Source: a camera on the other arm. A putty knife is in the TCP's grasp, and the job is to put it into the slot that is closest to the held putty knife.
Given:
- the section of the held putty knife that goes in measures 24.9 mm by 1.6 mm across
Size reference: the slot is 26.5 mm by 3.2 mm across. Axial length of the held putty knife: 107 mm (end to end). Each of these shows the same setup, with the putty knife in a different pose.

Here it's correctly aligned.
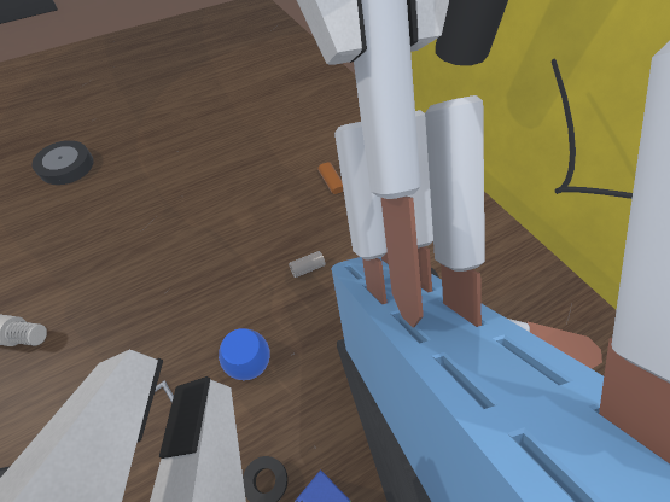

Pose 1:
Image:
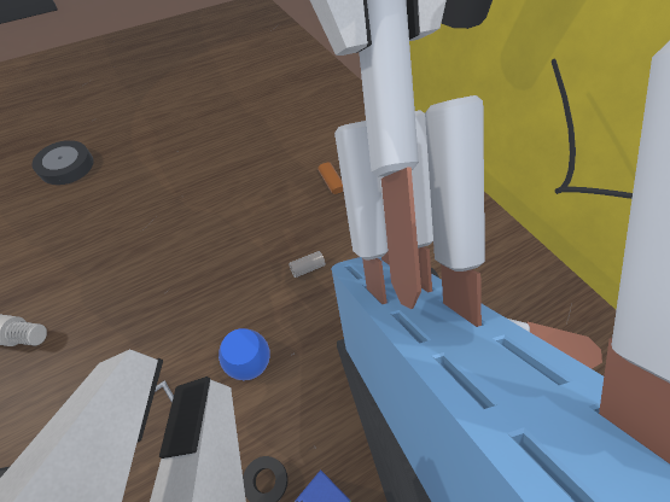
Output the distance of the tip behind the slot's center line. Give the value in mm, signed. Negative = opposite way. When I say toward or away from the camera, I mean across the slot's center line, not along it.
-0.2
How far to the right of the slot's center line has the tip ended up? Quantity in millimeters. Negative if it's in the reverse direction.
+0.1
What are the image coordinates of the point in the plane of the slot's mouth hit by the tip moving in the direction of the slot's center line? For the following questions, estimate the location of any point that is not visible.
(408, 325)
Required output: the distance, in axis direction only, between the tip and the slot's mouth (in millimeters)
8.3 mm

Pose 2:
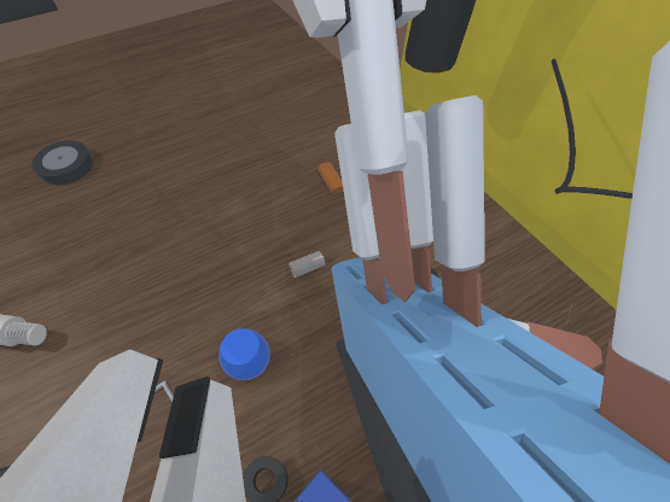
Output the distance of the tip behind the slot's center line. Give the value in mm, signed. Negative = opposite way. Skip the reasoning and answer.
+6.2
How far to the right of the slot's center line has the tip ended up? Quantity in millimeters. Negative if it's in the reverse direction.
-2.4
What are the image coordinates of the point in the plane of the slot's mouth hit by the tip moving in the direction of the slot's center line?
(401, 318)
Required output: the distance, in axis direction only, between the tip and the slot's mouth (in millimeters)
9.4 mm

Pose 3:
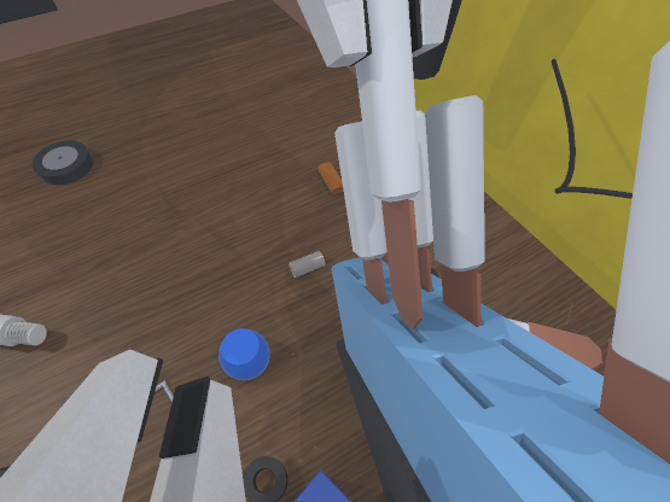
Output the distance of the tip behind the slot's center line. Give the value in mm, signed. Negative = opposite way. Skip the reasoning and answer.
+0.6
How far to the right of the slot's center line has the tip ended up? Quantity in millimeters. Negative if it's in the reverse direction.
-0.2
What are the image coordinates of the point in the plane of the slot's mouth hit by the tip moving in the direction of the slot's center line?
(407, 324)
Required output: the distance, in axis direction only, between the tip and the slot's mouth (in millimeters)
0.2 mm

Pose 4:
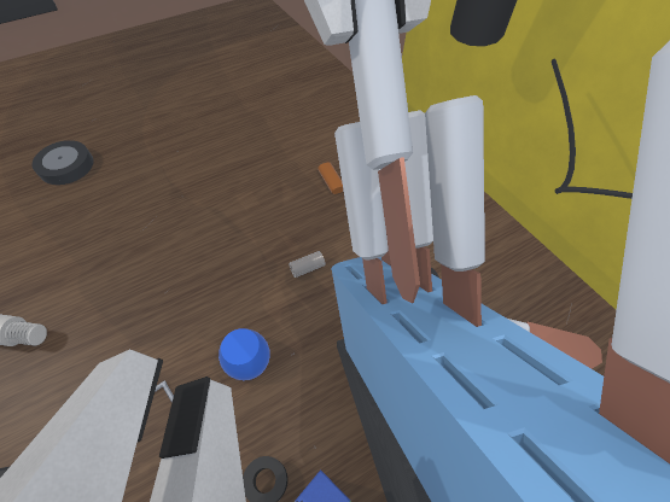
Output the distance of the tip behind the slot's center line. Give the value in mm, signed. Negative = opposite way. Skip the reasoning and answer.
-2.0
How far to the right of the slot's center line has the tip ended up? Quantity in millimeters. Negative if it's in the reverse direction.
+0.7
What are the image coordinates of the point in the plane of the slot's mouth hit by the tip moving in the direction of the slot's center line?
(410, 327)
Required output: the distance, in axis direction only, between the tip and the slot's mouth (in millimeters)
11.6 mm

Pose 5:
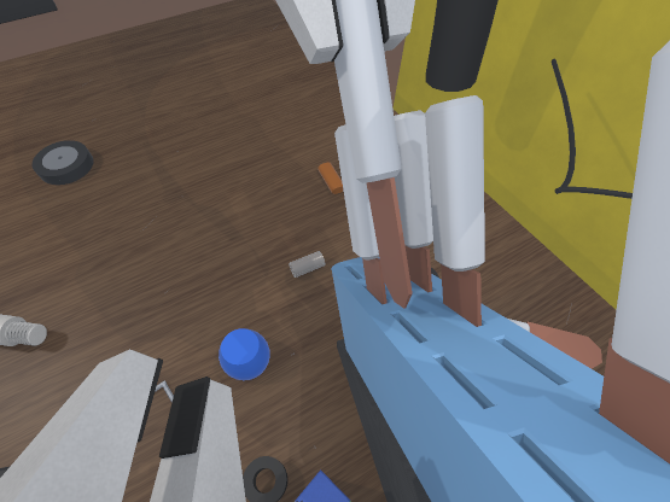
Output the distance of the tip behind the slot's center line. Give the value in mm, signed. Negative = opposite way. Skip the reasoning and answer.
+6.4
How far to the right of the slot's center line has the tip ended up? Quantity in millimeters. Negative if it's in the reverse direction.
-2.5
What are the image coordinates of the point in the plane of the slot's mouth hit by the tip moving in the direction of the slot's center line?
(401, 317)
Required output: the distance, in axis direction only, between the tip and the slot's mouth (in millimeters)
6.1 mm

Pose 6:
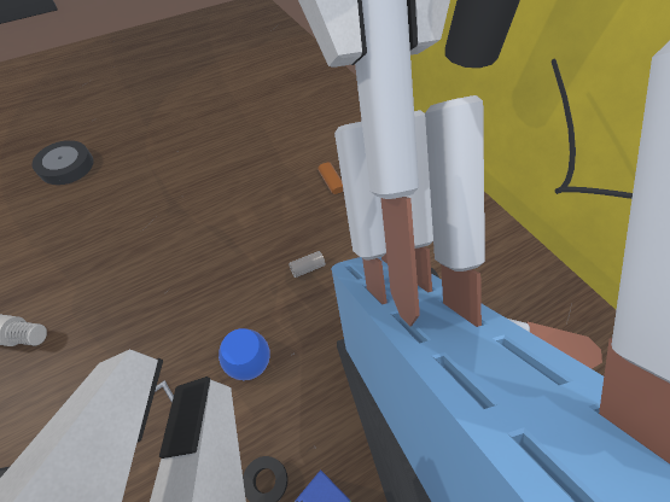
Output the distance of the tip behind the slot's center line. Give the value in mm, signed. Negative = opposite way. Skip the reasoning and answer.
+1.9
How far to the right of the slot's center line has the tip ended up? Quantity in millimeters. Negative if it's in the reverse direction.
-0.9
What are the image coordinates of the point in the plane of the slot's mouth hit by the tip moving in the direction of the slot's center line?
(405, 322)
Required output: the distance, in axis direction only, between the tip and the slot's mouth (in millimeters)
0.9 mm

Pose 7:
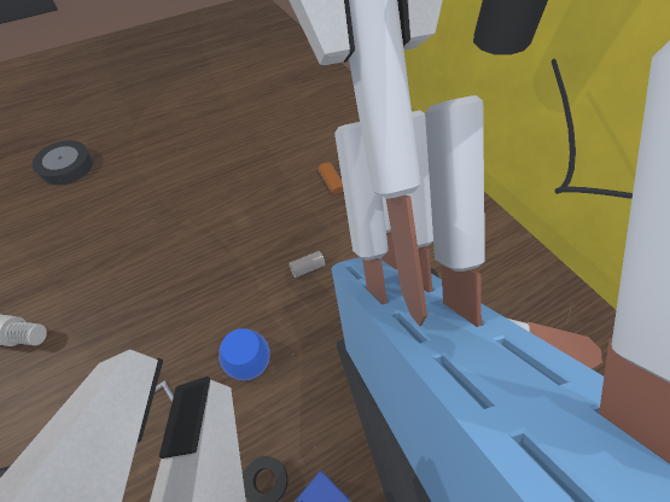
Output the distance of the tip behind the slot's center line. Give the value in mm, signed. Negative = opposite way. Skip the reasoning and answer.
-0.2
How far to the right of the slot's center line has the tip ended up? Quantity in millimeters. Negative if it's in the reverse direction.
+3.0
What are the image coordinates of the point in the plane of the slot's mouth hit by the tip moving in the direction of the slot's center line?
(416, 324)
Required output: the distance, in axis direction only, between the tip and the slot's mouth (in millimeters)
1.8 mm
